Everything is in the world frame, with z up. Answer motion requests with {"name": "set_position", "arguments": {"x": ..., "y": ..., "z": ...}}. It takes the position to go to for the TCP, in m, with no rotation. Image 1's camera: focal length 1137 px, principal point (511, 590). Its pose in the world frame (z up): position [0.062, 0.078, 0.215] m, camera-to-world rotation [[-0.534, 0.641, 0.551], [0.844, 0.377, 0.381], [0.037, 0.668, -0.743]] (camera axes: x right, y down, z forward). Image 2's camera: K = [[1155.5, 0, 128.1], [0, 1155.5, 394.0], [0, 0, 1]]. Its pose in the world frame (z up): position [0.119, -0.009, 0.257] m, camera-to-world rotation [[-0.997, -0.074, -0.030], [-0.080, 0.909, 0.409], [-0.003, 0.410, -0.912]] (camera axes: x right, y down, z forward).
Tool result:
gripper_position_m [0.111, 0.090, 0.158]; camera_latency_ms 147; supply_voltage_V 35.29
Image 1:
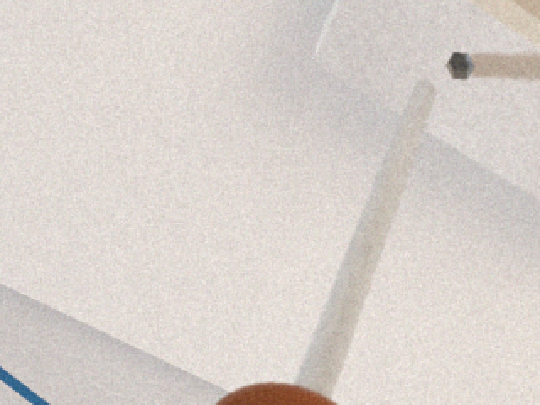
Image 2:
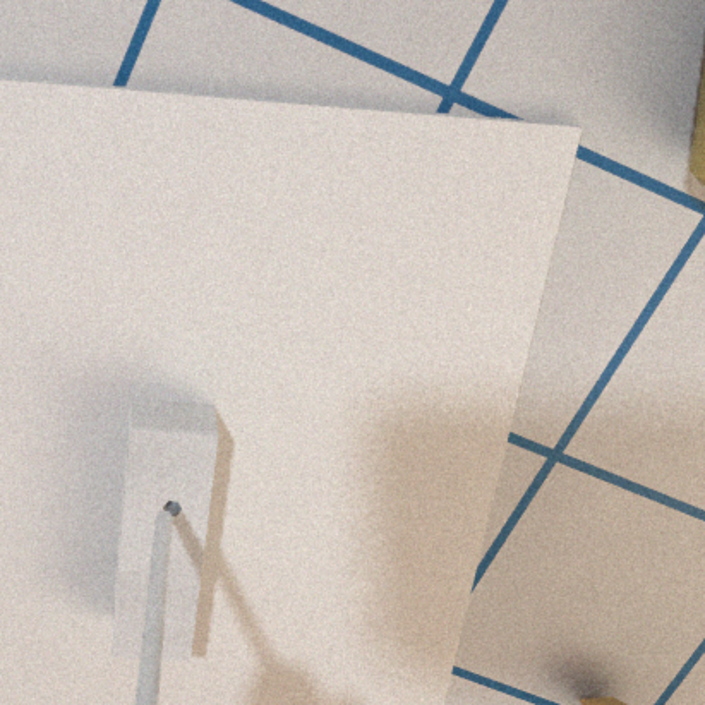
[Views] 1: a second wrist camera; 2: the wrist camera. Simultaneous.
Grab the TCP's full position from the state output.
[0.111, 0.090, 0.158]
